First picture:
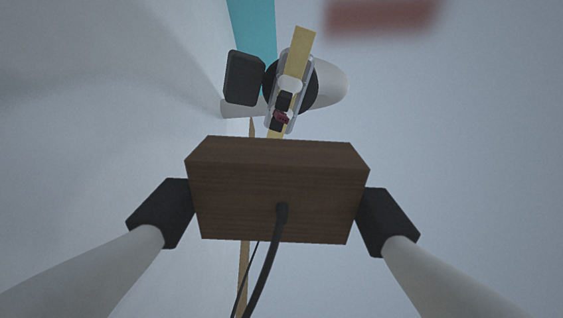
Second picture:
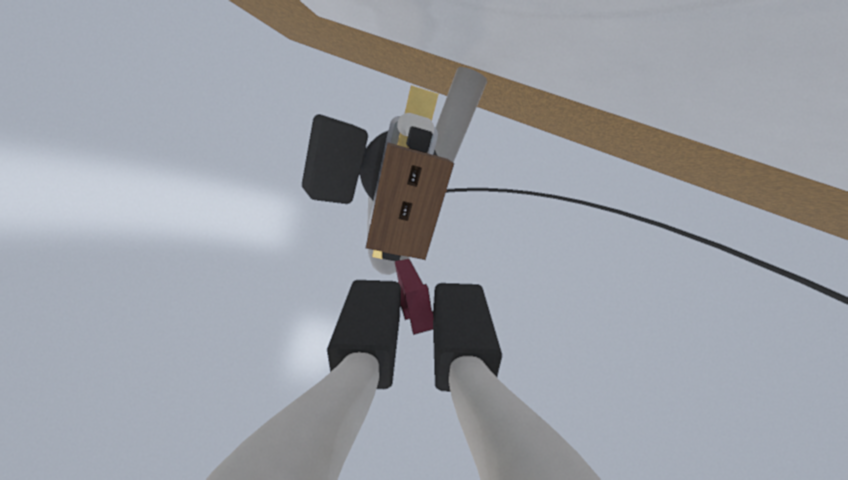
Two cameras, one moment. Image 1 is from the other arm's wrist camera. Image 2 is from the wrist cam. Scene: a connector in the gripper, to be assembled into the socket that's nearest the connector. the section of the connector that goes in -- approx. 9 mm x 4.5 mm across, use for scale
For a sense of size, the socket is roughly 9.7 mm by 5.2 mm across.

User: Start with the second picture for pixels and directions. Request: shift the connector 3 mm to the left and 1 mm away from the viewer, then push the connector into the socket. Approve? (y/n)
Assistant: No. That move goes the wrong way. Tilt the connector's back end 8 degrees to the left and 6 degrees away from the viewer, pivoting on its tip. Turn it 23 degrees clockwise, as seen from its back end. Shift the connector 3 mm to the right and 1 mm away from the viewer. Then push it straight in.
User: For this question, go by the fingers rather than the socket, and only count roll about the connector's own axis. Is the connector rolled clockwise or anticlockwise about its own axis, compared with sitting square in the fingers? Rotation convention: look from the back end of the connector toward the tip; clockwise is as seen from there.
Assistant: anticlockwise
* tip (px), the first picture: [282, 119]
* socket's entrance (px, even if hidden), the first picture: [282, 173]
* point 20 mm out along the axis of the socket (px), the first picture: [282, 152]
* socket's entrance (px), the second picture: [405, 211]
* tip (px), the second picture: [404, 274]
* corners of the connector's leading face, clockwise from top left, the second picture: [394, 261], [409, 257], [414, 286], [399, 289]
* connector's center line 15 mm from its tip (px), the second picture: [415, 298]
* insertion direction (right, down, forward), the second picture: [-0.10, -0.38, 0.92]
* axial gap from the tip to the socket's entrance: 65 mm
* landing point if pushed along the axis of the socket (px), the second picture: [399, 209]
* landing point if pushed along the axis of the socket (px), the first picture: [282, 167]
